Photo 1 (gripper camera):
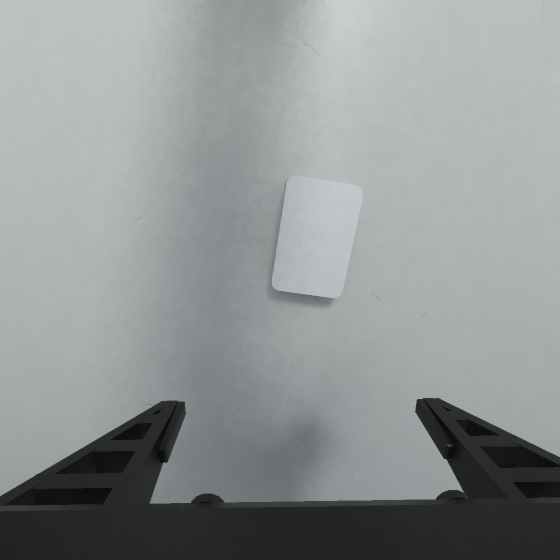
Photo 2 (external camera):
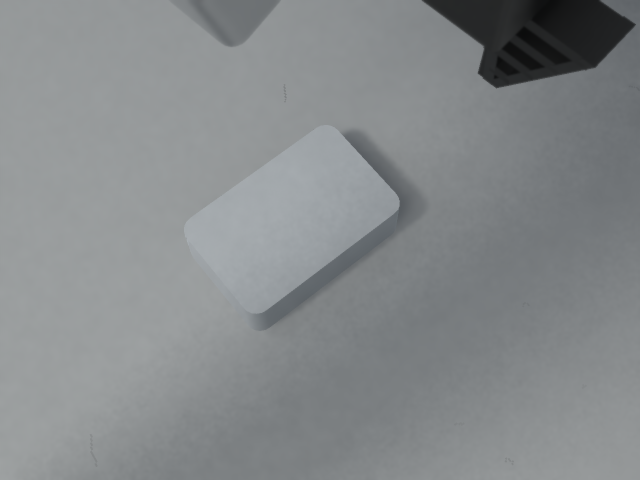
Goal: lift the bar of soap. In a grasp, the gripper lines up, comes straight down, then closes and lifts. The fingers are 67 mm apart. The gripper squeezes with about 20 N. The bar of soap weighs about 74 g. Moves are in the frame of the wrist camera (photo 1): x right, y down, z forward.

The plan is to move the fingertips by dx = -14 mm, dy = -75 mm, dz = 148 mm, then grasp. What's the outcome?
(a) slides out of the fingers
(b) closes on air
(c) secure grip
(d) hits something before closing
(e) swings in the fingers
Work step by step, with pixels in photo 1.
Open fingertips: (224, 228) and (315, 228)
Their height above the table: 3 mm
Way in: a finger hits the bar of soap at (319, 235).
Answer: d
